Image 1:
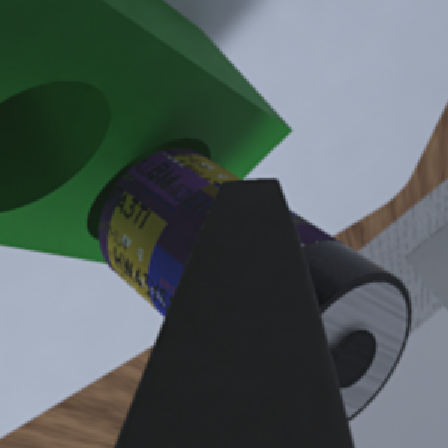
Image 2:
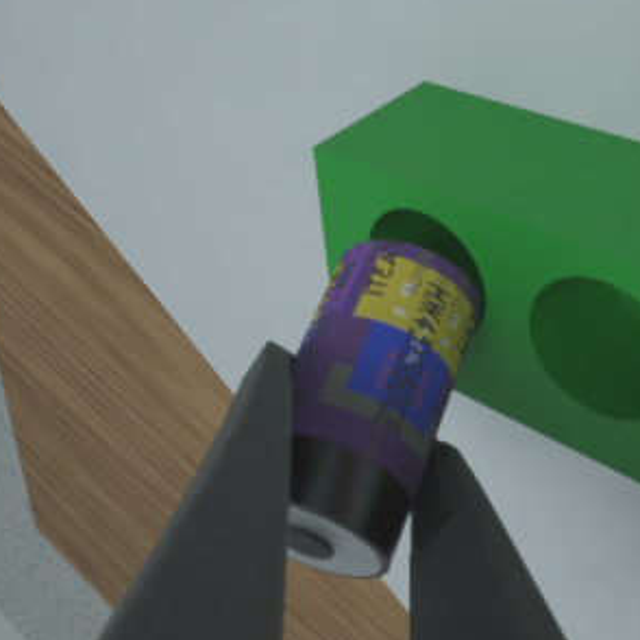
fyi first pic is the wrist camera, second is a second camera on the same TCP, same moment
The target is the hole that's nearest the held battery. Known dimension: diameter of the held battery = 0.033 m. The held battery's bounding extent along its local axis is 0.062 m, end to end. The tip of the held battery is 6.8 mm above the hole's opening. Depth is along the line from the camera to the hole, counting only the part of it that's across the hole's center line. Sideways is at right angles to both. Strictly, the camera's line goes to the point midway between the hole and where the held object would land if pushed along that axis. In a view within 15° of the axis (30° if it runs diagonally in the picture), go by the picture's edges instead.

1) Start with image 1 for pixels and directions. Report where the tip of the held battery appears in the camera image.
(162, 215)

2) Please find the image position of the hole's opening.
(150, 191)

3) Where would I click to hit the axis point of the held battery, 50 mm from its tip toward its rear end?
(308, 325)

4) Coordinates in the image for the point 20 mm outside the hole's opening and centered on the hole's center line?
(199, 255)

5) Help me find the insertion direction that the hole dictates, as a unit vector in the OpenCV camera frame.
[-0.60, -0.68, 0.42]

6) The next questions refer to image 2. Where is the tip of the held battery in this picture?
(408, 288)

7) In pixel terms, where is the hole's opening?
(424, 275)

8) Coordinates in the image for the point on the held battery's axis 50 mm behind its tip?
(327, 488)

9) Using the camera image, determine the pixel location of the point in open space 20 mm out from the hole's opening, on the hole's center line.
(367, 320)

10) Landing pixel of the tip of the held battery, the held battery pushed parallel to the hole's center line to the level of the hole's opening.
(427, 273)

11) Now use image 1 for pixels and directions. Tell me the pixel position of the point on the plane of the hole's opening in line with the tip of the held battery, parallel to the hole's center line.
(145, 193)

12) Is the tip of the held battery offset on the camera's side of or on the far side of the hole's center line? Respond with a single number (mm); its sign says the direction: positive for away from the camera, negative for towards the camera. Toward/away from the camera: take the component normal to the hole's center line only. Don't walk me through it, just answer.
-0.5

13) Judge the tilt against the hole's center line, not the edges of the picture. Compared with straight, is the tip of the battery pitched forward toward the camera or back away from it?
The tip is pitched back away from the camera.

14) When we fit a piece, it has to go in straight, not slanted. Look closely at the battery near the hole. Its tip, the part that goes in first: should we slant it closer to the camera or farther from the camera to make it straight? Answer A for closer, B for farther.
A

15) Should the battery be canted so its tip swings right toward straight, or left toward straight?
Right

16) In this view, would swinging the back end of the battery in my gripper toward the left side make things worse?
No
